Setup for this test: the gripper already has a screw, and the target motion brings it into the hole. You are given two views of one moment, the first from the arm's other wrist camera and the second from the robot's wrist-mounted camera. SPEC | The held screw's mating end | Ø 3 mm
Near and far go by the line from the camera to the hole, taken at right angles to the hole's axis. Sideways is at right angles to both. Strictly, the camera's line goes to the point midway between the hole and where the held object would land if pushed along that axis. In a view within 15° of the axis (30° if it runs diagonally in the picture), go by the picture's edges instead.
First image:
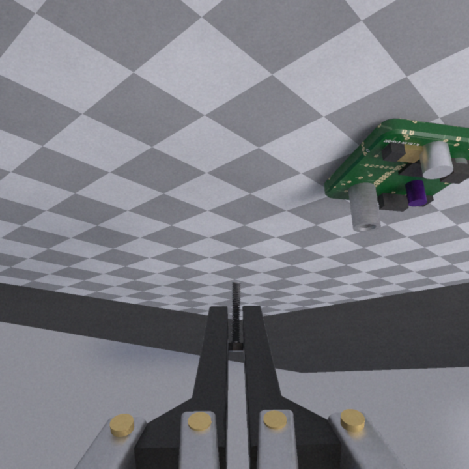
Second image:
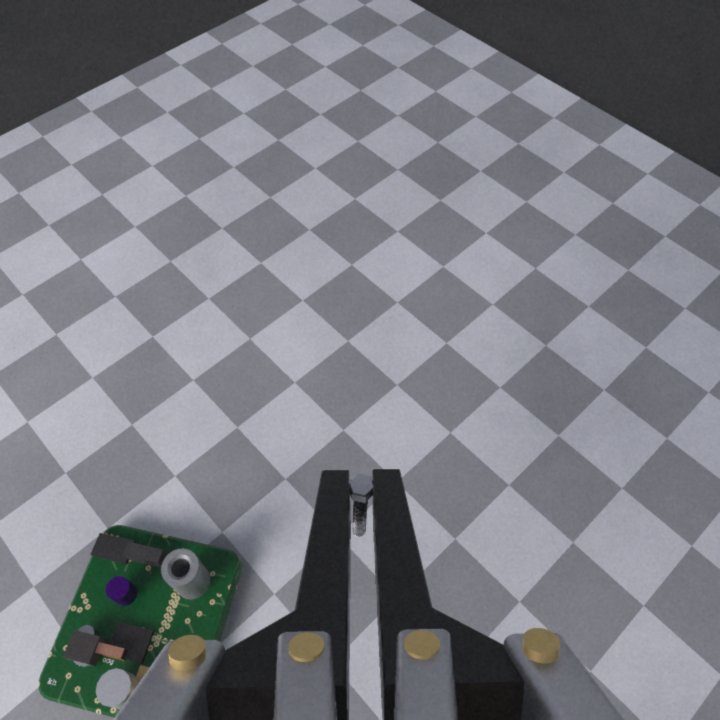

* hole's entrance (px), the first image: (366, 227)
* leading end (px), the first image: (236, 282)
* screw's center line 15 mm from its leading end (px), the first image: (235, 330)
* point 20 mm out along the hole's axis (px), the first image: (374, 287)
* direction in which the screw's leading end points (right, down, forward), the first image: [0.01, -0.97, 0.23]
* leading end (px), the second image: (359, 530)
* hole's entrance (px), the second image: (179, 567)
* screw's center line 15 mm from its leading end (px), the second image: (360, 499)
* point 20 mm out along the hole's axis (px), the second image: (157, 542)
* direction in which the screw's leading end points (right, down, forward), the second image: [-0.02, 0.62, 0.78]
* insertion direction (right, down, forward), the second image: [0.01, 0.53, 0.85]
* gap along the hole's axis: 16.8 mm
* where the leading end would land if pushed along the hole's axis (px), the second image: (359, 552)
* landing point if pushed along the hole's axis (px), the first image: (235, 232)

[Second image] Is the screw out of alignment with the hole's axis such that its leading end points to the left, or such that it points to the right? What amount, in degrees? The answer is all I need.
5° left

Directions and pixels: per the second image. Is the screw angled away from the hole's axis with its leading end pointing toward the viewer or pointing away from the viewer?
toward

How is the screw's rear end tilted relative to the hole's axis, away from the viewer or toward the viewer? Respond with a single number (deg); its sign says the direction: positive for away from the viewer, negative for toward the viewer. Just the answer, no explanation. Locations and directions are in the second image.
5
